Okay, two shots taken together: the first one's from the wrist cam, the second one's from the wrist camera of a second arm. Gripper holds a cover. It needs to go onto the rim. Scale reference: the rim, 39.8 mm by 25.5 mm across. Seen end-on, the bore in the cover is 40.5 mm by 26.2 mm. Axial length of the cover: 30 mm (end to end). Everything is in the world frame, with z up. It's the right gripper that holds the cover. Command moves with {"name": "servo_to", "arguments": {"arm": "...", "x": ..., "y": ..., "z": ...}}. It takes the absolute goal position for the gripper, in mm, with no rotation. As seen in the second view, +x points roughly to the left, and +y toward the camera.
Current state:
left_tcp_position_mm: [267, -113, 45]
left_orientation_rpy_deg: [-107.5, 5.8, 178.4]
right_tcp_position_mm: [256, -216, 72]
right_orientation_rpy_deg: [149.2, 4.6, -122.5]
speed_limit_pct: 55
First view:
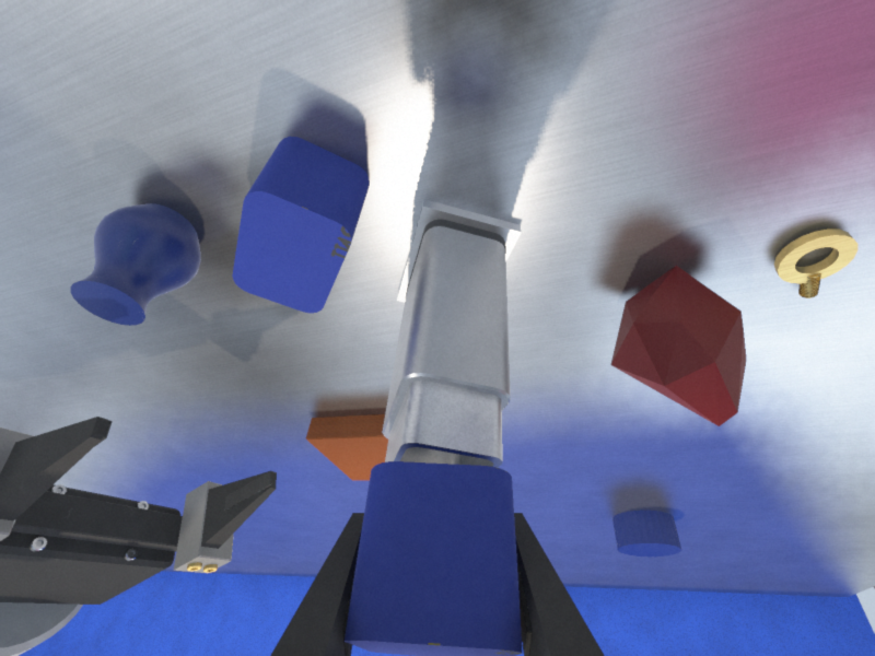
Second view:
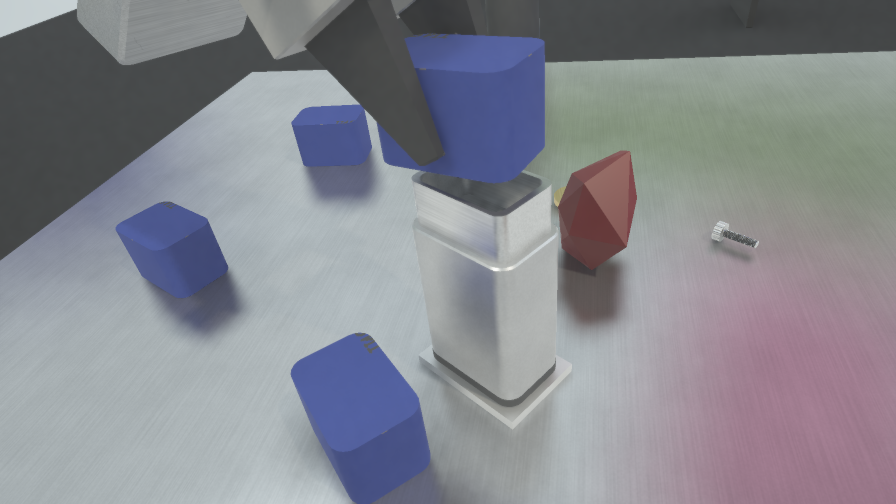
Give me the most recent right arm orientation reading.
[149.2, 4.6, -122.5]

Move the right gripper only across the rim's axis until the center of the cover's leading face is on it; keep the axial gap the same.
{"name": "servo_to", "arguments": {"arm": "right", "x": 252, "y": -211, "z": 72}}

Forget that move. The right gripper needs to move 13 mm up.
{"name": "servo_to", "arguments": {"arm": "right", "x": 256, "y": -216, "z": 85}}
